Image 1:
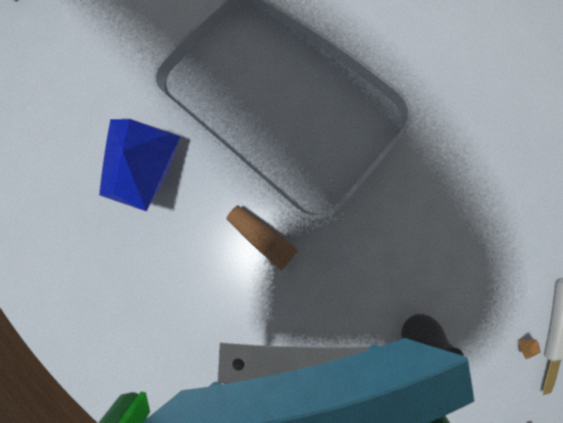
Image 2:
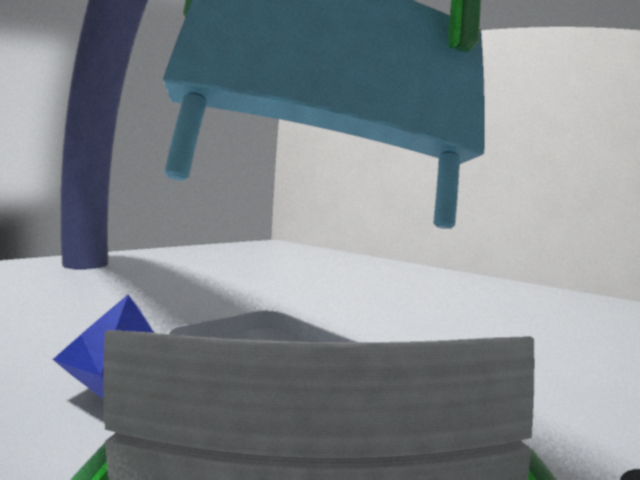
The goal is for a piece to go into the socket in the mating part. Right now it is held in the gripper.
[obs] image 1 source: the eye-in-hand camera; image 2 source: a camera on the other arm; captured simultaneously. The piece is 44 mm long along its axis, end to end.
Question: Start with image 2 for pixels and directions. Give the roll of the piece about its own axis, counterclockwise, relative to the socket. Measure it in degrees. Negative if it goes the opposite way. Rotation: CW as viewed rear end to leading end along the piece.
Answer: 15
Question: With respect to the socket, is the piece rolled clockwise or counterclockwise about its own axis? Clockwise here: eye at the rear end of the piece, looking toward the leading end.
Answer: Counterclockwise
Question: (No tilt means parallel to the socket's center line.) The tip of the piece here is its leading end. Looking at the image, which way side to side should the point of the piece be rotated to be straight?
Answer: Right
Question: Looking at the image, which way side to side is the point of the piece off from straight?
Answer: Left
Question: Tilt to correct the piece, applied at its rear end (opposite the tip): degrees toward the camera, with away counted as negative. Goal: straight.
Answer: -10°
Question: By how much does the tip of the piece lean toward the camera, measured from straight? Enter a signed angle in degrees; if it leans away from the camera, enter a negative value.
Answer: -10°
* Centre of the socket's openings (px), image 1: (302, 368)
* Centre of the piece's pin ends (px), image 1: (295, 372)
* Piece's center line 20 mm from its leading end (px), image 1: (297, 393)
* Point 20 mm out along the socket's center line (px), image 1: (296, 371)
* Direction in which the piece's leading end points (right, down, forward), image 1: [0.01, 0.24, 0.97]
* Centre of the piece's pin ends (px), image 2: (319, 202)
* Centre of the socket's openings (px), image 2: (317, 342)
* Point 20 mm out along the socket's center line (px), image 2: (319, 212)
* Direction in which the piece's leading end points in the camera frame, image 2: [-0.14, 0.99, -0.07]
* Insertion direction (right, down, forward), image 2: [-0.01, 0.97, -0.24]
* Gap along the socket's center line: 2.16 cm
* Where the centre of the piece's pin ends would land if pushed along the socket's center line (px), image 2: (317, 342)
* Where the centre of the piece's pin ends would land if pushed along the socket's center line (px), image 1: (302, 368)
